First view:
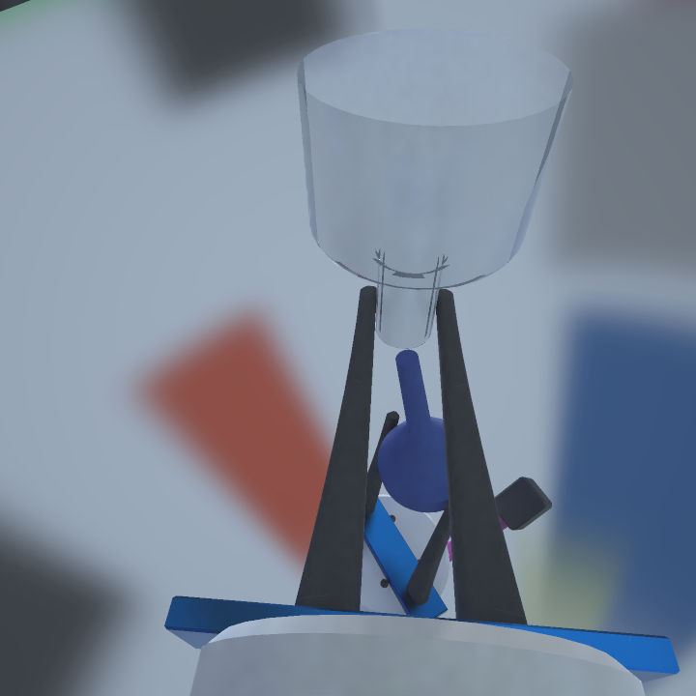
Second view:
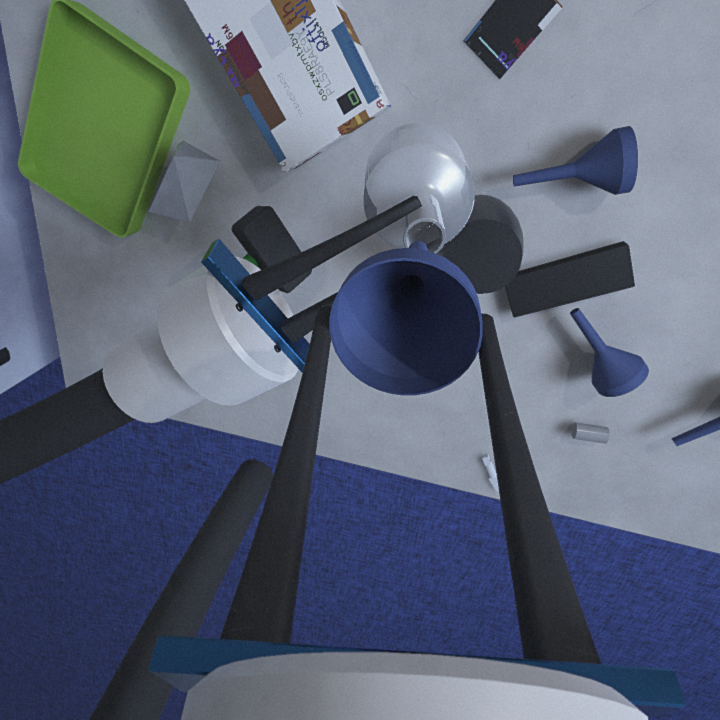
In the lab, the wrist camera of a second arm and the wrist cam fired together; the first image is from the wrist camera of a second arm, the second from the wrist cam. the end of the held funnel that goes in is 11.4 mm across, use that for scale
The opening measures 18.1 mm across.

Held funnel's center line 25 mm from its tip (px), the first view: (414, 396)
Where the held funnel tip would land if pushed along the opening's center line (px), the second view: (416, 237)
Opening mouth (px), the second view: (424, 238)
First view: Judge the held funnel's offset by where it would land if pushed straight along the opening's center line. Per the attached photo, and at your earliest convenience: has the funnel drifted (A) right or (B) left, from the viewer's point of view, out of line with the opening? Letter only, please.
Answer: A
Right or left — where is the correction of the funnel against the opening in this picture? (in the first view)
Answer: Left
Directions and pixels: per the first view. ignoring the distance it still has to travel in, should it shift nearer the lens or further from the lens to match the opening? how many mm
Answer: further from the lens, 3.0 mm
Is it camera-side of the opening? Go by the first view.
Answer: Yes.
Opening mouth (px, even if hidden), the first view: (403, 328)
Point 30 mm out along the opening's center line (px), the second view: (428, 268)
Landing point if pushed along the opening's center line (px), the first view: (409, 335)
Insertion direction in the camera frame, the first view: [-0.01, -0.67, -0.75]
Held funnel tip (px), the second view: (417, 250)
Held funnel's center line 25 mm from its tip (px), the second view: (414, 267)
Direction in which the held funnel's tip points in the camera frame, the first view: [-0.21, -0.67, -0.71]
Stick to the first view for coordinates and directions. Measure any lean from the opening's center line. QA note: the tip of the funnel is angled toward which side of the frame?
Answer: Left
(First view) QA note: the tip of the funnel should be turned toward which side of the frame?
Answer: Right
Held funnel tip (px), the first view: (406, 358)
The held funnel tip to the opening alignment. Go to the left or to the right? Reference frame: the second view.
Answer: Right
